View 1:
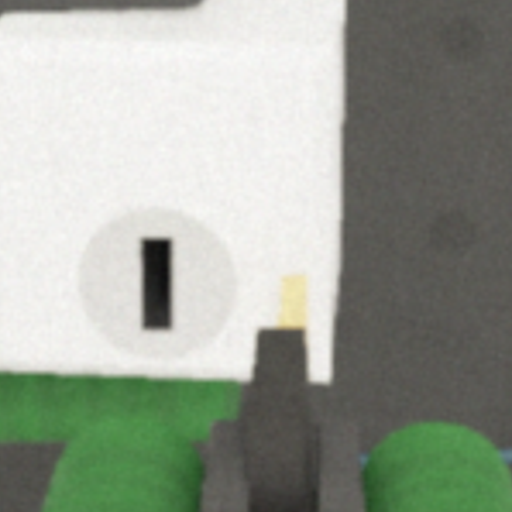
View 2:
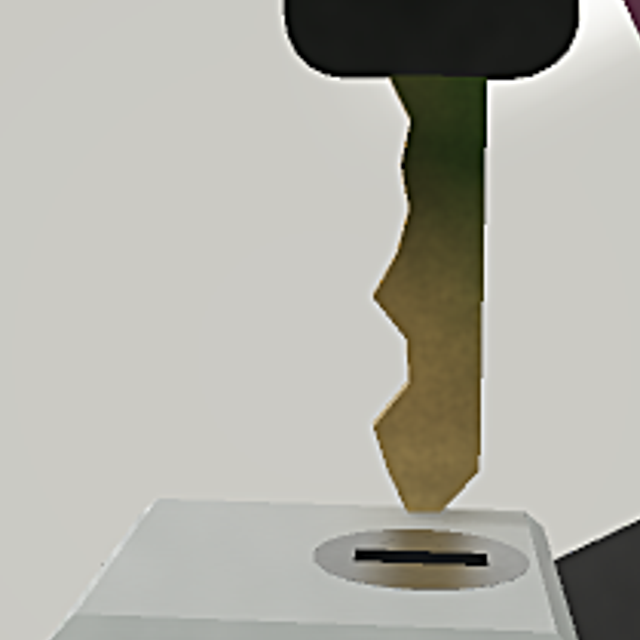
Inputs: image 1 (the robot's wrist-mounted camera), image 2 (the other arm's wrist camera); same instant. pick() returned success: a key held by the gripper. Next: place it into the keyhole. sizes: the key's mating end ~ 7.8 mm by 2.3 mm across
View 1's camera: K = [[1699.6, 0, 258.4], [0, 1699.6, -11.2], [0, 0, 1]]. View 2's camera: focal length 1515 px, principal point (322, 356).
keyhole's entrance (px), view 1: (157, 284)
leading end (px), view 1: (296, 291)
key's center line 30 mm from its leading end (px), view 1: (288, 448)
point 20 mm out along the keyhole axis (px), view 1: (121, 381)
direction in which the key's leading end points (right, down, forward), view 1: [0.04, -0.18, 0.98]
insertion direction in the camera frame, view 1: [0.07, -0.19, 0.98]
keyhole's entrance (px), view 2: (420, 558)
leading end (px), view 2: (422, 509)
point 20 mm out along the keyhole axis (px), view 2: (429, 244)
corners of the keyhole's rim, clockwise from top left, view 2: (355, 549), (486, 554), (488, 567), (353, 562)
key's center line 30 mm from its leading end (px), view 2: (429, 83)
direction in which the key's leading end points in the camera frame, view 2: [-0.01, 0.99, 0.11]
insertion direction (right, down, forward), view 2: [-0.02, 0.99, 0.15]
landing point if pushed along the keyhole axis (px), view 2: (422, 511)
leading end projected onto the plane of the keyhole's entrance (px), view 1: (296, 290)
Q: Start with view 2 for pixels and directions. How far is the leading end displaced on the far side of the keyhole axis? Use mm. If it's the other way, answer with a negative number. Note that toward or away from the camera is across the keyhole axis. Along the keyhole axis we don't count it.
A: 12
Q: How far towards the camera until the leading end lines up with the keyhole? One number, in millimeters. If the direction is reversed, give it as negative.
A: 12
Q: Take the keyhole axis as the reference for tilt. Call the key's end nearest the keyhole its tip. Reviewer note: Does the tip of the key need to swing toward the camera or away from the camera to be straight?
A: The tip needs to swing 2° away from the camera.
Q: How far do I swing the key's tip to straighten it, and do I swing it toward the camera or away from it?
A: 2°, away from the camera
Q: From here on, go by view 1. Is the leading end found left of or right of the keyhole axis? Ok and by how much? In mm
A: right, 12 mm
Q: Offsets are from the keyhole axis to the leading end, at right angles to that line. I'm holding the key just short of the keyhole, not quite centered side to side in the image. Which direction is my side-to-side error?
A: Rightward.
